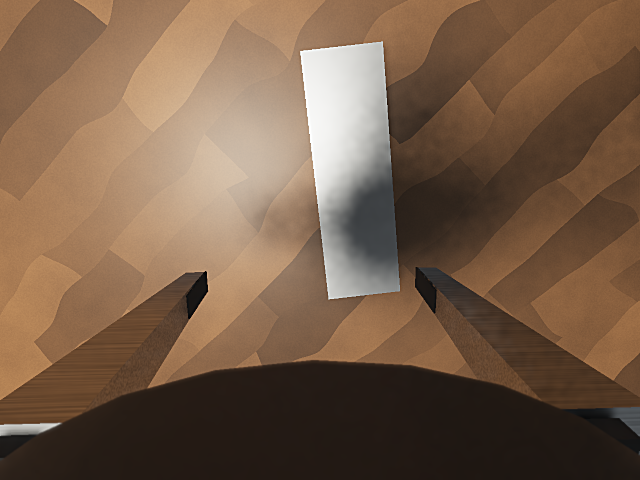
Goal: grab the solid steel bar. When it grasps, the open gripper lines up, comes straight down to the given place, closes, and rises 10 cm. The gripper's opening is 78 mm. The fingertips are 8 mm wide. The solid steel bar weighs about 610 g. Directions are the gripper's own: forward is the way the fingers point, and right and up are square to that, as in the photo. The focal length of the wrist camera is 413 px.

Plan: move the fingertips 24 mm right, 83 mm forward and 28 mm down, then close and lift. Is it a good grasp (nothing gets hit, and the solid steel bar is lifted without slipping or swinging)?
No.
